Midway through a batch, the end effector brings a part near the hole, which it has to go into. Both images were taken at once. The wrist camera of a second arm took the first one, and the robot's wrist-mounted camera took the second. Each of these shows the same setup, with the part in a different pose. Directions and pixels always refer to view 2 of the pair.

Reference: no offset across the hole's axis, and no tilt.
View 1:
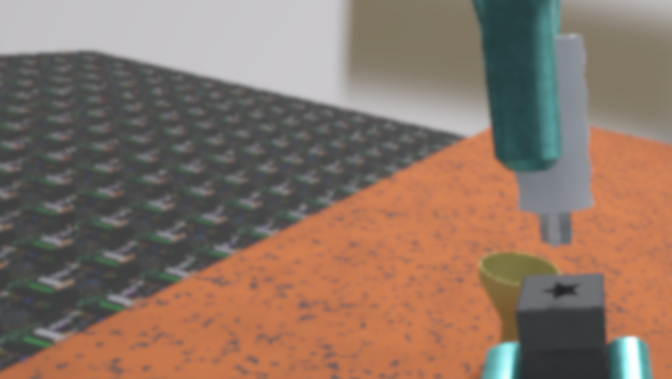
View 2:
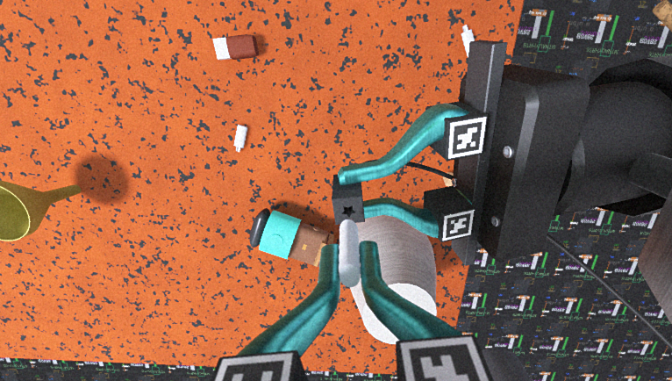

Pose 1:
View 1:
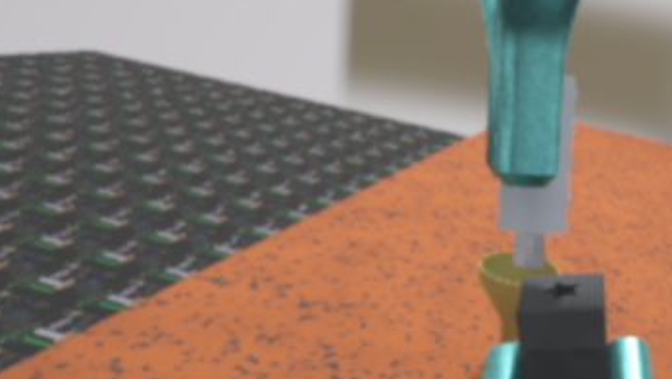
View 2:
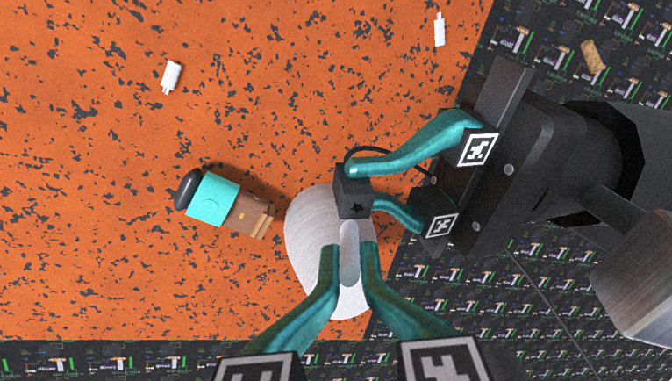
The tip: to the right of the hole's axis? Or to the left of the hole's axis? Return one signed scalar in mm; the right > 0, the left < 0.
-5
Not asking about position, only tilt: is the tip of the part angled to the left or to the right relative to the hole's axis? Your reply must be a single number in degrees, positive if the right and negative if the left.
8
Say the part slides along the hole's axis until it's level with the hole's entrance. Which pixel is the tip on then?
(347, 217)

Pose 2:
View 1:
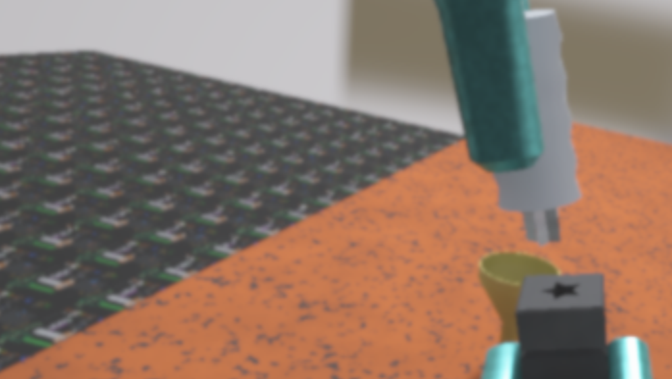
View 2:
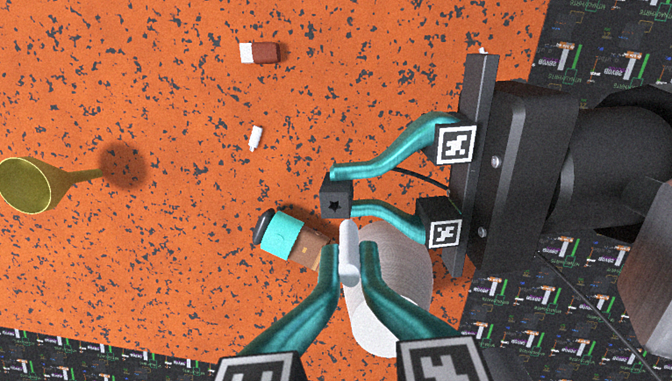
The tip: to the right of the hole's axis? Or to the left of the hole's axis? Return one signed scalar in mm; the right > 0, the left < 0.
7
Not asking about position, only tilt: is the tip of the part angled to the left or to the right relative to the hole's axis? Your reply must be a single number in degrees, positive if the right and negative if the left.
-6
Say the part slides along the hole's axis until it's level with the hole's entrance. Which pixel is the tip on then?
(351, 208)

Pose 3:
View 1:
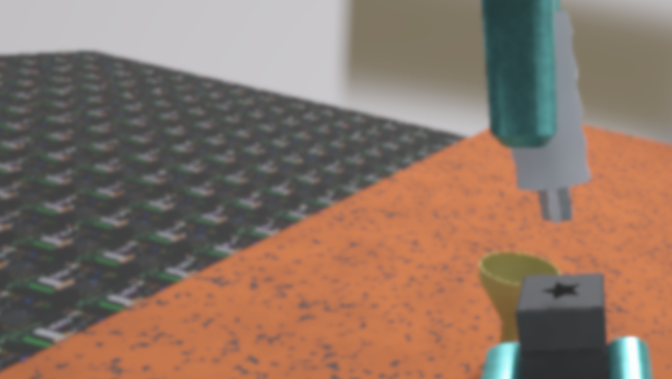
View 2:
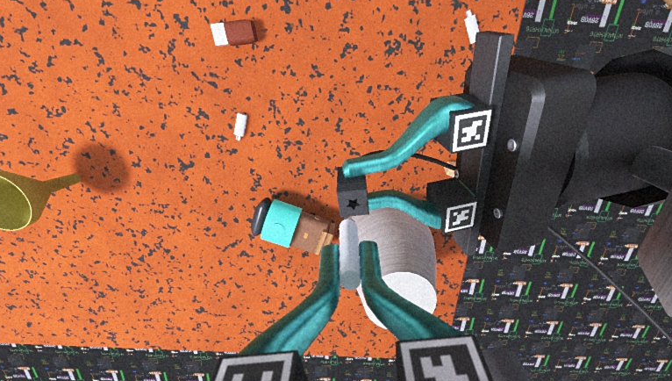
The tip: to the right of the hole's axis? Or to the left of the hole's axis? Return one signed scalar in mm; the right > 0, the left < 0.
-2
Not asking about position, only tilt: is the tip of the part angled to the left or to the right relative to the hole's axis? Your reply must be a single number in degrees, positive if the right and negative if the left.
0
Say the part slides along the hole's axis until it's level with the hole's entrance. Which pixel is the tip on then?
(348, 204)

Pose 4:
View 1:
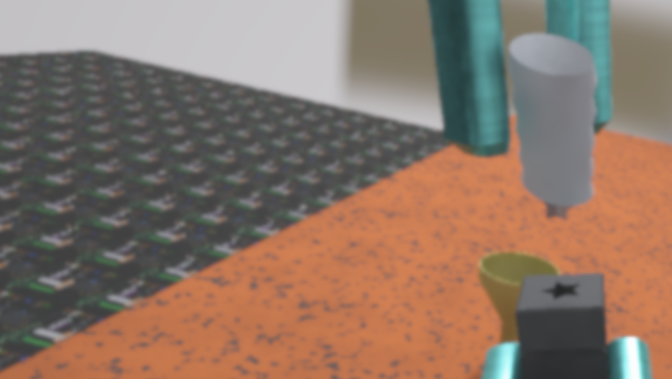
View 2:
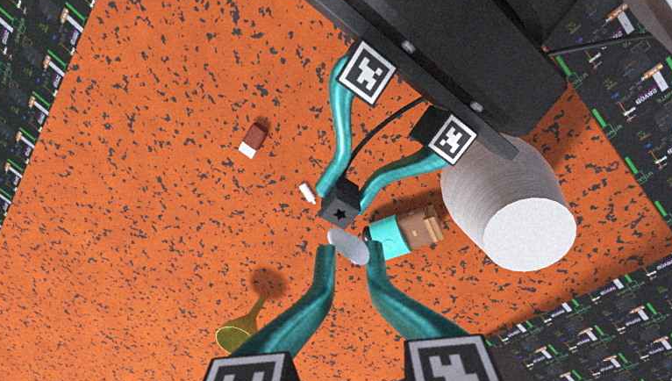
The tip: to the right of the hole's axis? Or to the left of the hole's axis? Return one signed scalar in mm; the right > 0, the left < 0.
-2
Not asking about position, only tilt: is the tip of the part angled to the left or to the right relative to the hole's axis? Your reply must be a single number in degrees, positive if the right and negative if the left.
-15
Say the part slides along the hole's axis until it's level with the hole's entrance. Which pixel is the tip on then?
(335, 220)
